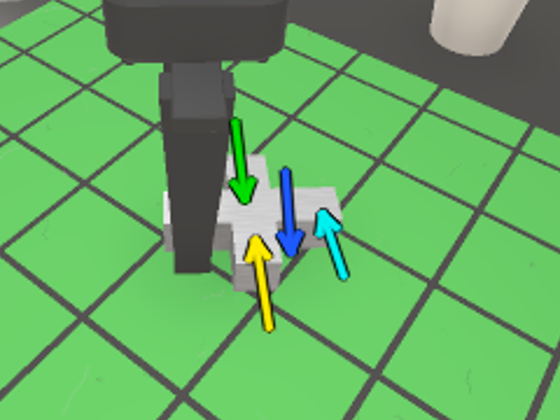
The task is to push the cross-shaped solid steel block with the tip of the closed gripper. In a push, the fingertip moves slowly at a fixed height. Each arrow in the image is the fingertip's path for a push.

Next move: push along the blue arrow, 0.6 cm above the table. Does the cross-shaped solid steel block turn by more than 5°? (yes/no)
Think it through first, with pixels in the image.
The push goes from (285, 171) to (291, 252).
In the image, it goes mostly down.
The center of mass is at (249, 219). Projected to the push's height, it's at (249, 225).
The push's line passes right of the center of mass.
Pushing down, right of the center of mass, turns it clockwise.
Answer: yes
